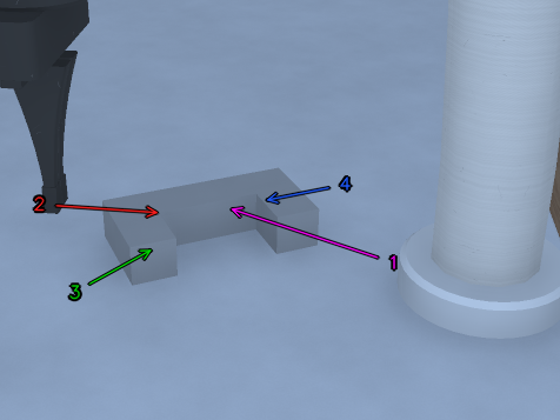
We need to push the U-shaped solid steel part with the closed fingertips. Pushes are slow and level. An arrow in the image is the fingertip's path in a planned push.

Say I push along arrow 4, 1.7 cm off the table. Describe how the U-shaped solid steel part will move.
It slides along with almost no turn.
